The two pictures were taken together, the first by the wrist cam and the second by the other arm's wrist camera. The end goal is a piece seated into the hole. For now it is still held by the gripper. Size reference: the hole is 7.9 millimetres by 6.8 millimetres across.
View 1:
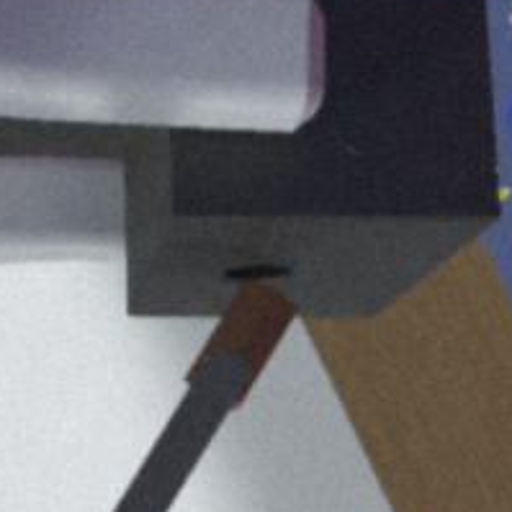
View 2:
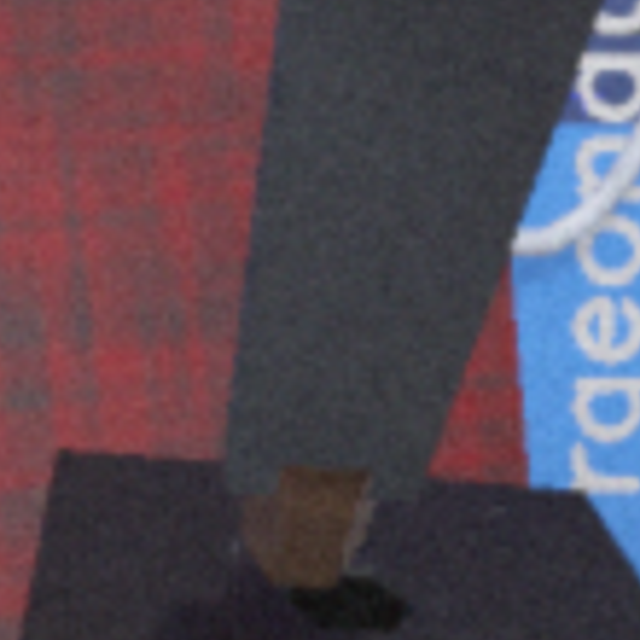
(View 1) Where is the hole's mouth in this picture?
[257, 275]
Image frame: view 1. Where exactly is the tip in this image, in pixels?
[269, 298]
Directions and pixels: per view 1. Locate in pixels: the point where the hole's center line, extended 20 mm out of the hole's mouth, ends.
[264, 462]
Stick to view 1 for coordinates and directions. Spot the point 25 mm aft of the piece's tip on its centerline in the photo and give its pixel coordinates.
[145, 501]
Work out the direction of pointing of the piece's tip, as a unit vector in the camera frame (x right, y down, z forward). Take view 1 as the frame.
[0.53, -0.83, 0.18]
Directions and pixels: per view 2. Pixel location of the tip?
[300, 541]
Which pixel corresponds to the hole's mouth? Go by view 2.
[348, 596]
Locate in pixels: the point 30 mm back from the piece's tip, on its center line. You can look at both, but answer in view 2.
[386, 183]
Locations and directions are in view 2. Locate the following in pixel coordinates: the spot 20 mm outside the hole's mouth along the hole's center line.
[399, 281]
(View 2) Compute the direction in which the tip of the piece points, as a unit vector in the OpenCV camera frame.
[-0.01, 0.55, 0.83]
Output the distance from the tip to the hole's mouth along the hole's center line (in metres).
0.003 m
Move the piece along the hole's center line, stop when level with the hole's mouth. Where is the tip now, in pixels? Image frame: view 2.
[293, 589]
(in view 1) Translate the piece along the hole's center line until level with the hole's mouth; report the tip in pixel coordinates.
[267, 266]
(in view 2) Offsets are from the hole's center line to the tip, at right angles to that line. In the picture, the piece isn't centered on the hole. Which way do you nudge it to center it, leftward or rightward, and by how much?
Rightward, 3 mm
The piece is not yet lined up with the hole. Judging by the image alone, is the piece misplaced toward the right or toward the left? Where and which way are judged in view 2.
Toward the left
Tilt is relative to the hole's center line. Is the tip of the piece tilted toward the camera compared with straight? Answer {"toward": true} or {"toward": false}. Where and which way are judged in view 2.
{"toward": false}
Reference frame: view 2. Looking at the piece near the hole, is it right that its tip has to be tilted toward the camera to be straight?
Yes
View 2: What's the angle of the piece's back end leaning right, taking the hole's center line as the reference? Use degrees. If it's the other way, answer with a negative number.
3.4
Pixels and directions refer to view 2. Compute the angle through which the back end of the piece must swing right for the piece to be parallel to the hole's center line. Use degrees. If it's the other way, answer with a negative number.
-3.4
